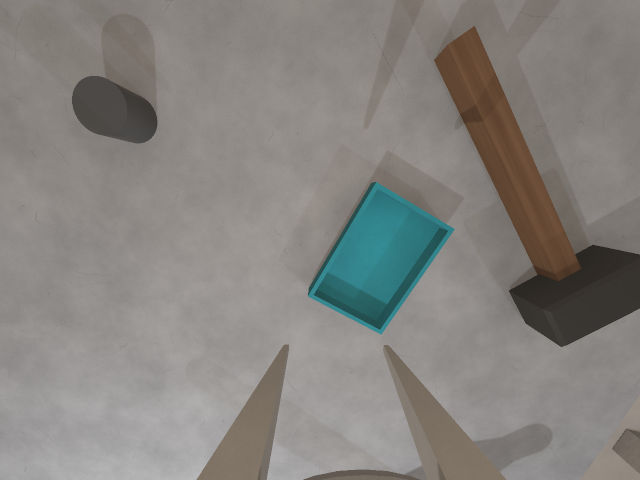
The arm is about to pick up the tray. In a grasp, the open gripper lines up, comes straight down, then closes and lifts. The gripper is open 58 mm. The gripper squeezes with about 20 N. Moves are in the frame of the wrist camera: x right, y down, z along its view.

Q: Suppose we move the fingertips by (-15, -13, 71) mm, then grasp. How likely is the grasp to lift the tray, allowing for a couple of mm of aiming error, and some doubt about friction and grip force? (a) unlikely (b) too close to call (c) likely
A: a

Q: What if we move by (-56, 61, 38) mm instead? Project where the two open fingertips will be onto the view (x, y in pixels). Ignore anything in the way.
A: (222, 403) and (297, 403)

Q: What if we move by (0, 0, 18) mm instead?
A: (292, 335) and (376, 335)

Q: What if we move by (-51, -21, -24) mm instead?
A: (182, 328) and (295, 328)

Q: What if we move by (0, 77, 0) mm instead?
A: (288, 472) and (383, 472)
